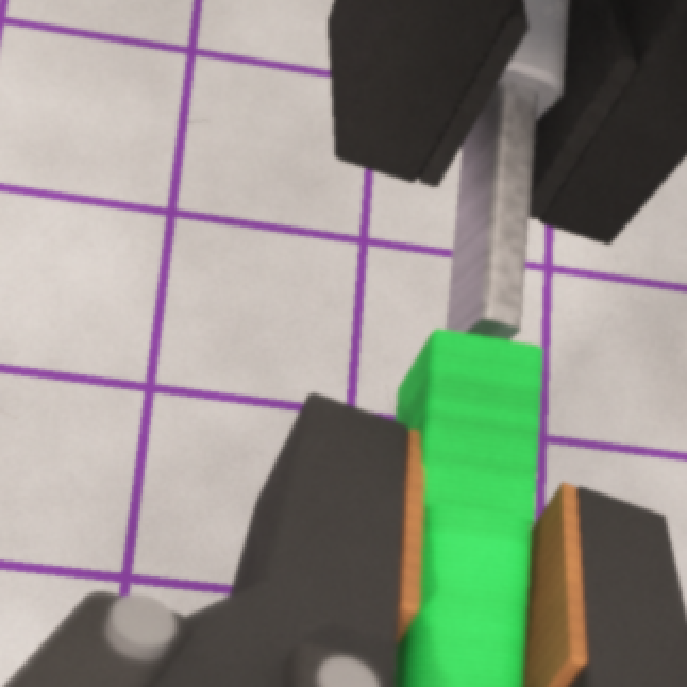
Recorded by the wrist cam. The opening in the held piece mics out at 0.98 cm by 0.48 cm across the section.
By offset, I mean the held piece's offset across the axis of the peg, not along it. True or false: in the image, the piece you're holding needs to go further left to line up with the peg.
False
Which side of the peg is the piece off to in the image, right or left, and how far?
Left, 1.1 mm
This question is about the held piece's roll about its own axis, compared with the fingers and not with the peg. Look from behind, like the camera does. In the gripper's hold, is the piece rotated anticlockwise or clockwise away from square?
It's rotated anticlockwise by 6 degrees.
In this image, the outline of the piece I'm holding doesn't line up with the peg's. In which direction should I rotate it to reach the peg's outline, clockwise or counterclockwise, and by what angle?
Clockwise, 11°.
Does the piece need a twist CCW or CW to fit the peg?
It needs an 11° twist CW.
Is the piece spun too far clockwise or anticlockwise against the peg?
anticlockwise
